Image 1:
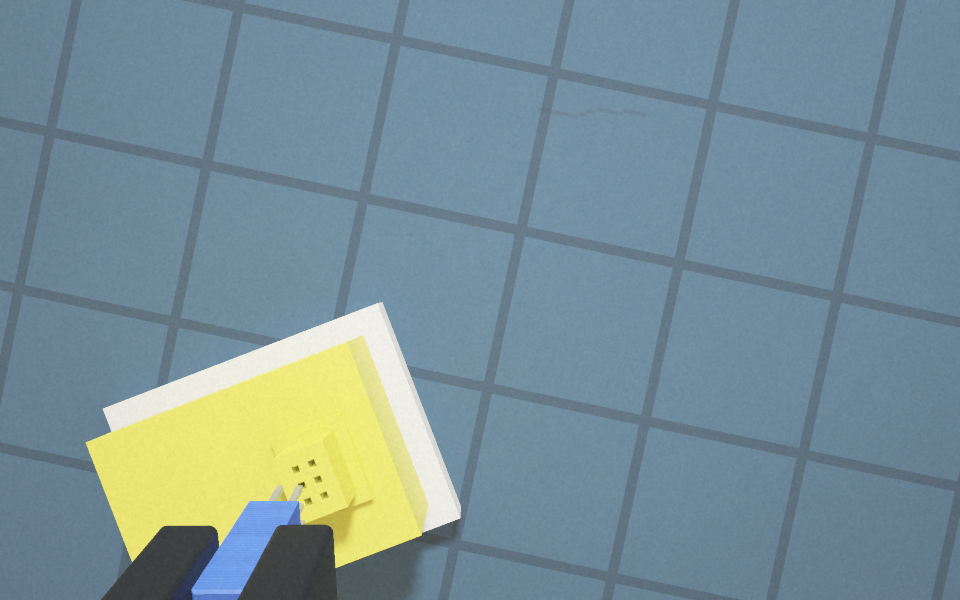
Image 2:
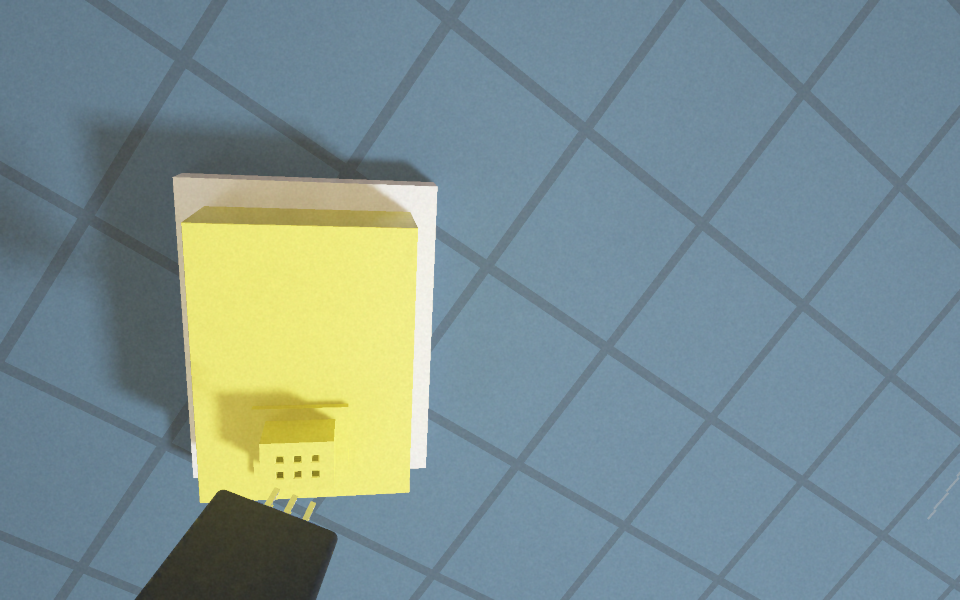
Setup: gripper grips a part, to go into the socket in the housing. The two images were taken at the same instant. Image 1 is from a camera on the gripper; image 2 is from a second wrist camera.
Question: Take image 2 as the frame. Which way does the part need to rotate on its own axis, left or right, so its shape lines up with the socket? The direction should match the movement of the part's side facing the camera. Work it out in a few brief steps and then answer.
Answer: Across its tip, its midline runs from (270, 497) to (311, 513)
Matched to the socket, that would run from (269, 504) to (313, 506)
So it's rolled about 20° right
Final answer: Left
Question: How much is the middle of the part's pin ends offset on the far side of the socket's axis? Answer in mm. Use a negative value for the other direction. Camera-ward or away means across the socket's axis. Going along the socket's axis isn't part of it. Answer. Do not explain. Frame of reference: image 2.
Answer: 0.0
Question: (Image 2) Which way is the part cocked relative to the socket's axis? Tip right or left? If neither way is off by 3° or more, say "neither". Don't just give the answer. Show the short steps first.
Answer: Tip at (291, 505)
10 mm back along its center line: (267, 550)
If it were straight, that would be at (283, 555)
The difference has a component of 16.8 px left
At about 8.76 px/mm, that's 16.8 / 8.76 = 1.9 mm
Its tail end leans asin(1.9 / 10) = 11° that way, so its tip points right
Final answer: Right
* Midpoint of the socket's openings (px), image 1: (309, 483)
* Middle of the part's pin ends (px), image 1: (291, 505)
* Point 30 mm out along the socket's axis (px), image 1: (231, 576)
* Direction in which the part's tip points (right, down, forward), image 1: [0.01, -0.21, 0.98]
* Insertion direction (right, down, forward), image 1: [0.01, -0.01, 1.00]
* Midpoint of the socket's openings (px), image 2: (297, 467)
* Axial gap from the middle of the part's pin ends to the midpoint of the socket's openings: 9.4 mm
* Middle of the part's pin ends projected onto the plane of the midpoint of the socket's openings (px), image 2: (297, 467)
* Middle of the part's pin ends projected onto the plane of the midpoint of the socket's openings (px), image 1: (309, 483)
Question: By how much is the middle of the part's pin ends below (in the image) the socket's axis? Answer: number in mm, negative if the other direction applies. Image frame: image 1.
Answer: 0.0
